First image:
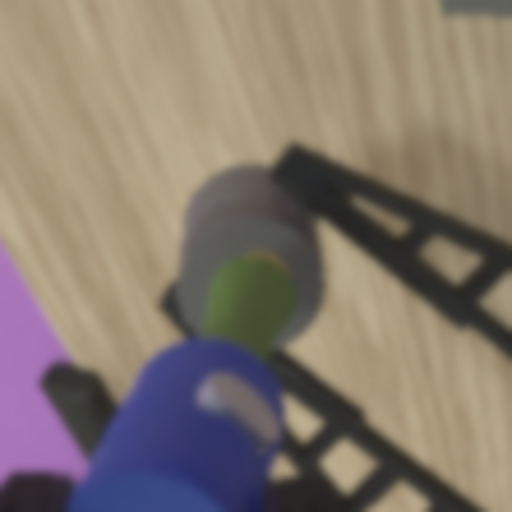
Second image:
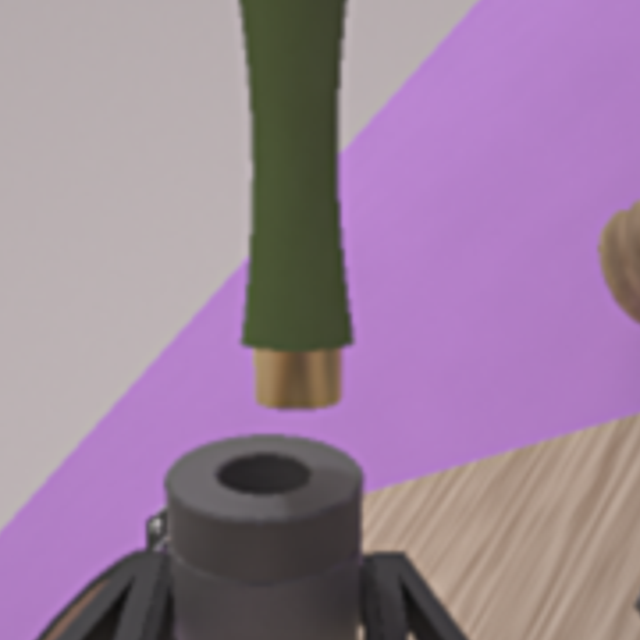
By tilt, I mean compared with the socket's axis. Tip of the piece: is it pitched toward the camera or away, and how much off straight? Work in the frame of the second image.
Toward, 10°

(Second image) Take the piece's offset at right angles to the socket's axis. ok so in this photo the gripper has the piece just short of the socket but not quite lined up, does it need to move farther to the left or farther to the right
farther to the left

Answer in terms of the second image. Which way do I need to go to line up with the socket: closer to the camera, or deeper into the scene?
Closer to the camera.

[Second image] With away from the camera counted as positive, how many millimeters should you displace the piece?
-2 mm

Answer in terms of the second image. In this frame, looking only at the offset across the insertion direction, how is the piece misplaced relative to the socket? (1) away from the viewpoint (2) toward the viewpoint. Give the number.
1
